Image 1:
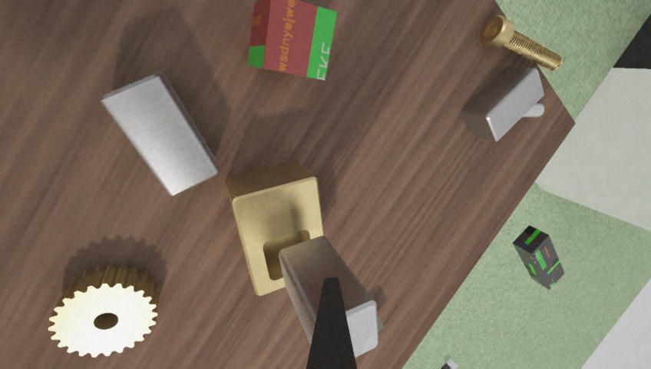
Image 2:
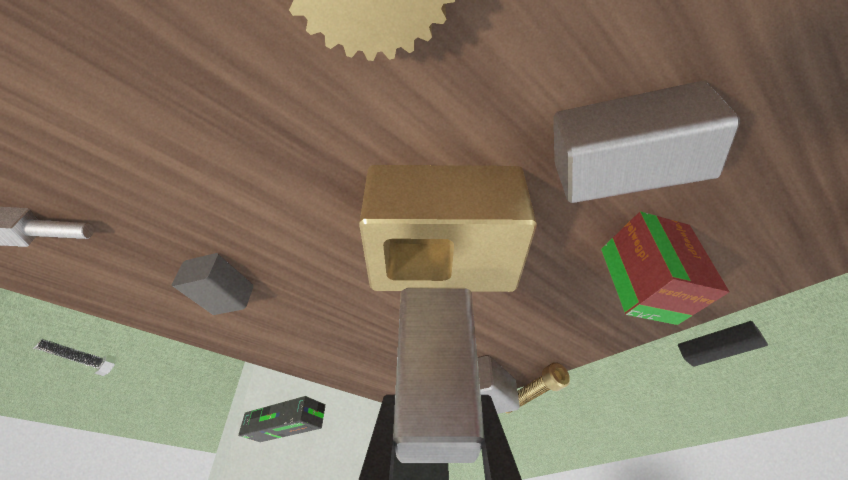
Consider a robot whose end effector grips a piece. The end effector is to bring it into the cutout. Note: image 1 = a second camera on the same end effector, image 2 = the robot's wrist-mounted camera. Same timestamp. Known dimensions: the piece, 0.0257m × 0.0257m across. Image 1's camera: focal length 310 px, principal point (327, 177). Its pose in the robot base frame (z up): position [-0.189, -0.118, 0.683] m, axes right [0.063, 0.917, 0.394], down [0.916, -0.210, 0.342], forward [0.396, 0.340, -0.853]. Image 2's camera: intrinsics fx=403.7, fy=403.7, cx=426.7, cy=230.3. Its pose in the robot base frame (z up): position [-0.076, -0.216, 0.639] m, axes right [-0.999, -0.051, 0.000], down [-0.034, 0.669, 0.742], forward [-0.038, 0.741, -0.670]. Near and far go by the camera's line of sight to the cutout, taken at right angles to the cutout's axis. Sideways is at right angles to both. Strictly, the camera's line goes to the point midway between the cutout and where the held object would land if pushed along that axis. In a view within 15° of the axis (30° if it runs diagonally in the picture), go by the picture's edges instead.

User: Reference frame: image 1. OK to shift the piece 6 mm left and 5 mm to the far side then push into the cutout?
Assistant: Yes. It's already straight, so go ahead.
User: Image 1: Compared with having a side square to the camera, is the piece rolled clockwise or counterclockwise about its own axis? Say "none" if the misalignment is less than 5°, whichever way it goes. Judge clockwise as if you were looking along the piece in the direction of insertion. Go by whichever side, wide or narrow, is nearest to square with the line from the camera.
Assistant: clockwise
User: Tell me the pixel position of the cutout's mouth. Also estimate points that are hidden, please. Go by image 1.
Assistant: (289, 255)
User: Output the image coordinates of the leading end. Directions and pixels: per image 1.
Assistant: (305, 261)
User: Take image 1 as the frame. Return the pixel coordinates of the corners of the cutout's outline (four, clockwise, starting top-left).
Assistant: (261, 243), (308, 228), (314, 266), (270, 282)
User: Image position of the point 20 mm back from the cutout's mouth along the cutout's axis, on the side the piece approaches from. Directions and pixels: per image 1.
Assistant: (300, 277)
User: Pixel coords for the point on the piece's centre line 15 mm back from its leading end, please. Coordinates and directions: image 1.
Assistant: (315, 279)
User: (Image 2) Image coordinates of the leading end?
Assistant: (435, 304)
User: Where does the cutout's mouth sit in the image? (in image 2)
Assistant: (418, 261)
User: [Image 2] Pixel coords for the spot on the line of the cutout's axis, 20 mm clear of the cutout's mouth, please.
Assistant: (418, 304)
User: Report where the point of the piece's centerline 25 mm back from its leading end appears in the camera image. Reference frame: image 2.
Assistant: (436, 368)
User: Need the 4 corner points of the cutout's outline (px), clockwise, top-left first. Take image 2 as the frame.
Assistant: (382, 238), (454, 239), (450, 280), (387, 280)
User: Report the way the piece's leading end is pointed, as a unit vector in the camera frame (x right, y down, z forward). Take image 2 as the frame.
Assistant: [0.00, -0.74, 0.67]
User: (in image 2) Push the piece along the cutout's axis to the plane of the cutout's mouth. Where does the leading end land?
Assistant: (435, 267)
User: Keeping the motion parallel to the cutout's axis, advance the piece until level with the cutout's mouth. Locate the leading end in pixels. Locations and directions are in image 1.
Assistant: (294, 243)
